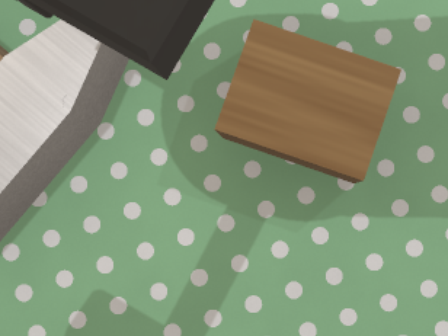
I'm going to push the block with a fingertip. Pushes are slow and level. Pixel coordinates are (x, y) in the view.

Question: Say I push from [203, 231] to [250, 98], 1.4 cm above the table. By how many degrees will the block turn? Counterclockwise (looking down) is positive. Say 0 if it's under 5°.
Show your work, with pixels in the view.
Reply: In the view, it goes mostly up.
The center of mass is at [306, 105].
The push's line passes left of the center of mass.
Pushing up, left of the center of mass, turns it clockwise.
Answer: -29
